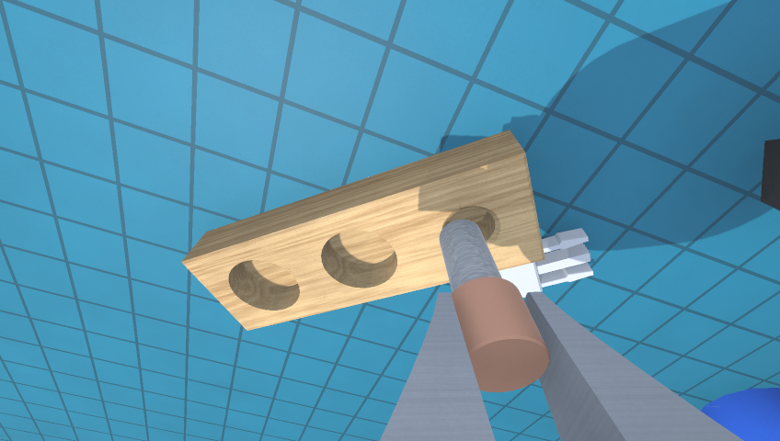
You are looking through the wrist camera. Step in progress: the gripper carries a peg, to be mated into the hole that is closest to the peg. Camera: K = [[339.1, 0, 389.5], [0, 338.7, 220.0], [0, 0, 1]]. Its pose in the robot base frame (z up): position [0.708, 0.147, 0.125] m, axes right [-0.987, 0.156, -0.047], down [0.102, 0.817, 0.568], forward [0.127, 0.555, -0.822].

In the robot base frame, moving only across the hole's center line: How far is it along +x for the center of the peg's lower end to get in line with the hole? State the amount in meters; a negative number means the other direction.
-0.0044
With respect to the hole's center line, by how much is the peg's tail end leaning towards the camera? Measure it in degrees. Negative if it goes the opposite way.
+1.6
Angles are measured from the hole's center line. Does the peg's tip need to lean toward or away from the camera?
It needs to lean toward the camera.
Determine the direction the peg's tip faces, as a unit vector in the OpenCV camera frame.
[-0.02, -0.53, 0.85]
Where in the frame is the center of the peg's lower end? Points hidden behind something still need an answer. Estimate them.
(459, 234)
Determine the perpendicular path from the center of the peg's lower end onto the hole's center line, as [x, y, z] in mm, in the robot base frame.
[-4.4, -0.9, 0.0]
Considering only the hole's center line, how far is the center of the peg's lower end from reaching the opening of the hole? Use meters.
0.0007 m
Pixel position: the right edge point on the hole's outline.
(495, 225)
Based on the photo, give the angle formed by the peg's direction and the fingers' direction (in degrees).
0.0
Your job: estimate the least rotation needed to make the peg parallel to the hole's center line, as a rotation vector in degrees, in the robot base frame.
[-2, 4, 0]
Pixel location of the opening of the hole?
(470, 230)
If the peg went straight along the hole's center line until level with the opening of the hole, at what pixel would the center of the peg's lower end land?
(459, 233)
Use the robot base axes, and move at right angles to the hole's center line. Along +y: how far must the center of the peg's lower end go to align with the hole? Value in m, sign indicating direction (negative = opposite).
-0.0009
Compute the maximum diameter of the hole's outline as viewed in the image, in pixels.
50
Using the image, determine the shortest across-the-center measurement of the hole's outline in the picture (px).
39
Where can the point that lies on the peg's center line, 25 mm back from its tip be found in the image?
(474, 280)
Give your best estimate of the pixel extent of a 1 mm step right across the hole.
2.8
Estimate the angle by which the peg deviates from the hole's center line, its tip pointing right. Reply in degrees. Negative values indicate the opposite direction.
-4.5
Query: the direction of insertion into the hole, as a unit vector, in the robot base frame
[0.00, 0.00, -1.00]
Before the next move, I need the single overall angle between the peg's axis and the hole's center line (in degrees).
4.8
